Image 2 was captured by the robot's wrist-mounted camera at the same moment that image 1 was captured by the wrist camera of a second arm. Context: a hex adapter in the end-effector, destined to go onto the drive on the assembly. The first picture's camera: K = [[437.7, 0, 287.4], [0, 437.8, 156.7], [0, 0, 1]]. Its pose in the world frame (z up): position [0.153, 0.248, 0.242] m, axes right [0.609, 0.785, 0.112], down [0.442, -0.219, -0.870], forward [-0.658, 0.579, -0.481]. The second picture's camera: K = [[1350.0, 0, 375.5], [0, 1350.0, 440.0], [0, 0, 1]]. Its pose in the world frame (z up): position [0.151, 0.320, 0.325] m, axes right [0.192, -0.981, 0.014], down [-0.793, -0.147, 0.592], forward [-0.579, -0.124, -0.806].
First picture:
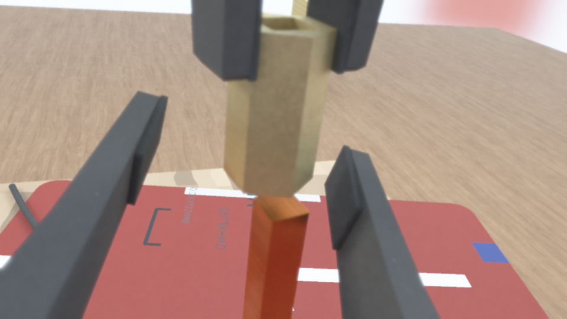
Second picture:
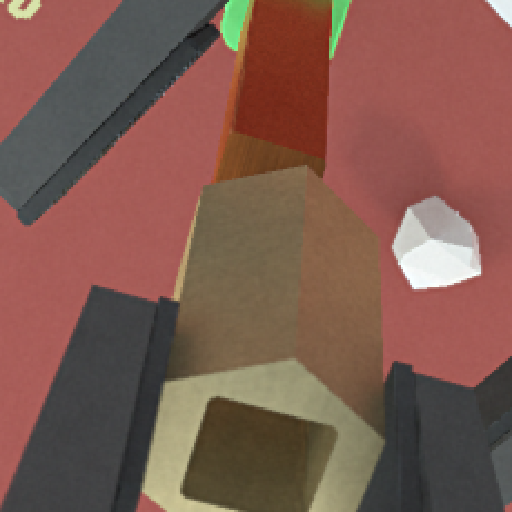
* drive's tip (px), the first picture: (281, 204)
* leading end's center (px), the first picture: (268, 174)
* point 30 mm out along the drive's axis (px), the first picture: (293, 110)
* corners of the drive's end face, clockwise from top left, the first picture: (252, 197), (288, 189), (310, 212), (272, 222)
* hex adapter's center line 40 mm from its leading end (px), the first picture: (283, 34)
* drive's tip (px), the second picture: (265, 189)
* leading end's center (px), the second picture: (277, 254)
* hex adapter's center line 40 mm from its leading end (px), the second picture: (259, 447)
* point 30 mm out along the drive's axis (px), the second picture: (250, 311)
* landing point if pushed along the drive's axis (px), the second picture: (280, 222)
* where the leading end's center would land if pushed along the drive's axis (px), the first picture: (265, 199)

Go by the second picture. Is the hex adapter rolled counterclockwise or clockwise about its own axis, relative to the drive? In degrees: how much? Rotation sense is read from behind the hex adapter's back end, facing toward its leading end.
counterclockwise, 1°

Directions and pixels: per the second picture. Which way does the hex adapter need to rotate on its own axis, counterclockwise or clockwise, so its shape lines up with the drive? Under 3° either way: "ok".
ok

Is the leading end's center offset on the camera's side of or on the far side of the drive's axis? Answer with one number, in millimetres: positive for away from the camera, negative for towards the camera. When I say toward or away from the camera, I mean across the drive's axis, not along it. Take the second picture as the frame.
+4

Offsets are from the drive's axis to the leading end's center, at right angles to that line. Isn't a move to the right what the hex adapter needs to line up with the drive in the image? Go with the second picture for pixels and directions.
No

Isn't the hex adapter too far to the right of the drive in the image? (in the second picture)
Yes

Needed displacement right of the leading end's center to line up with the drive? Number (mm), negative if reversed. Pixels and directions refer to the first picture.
+5
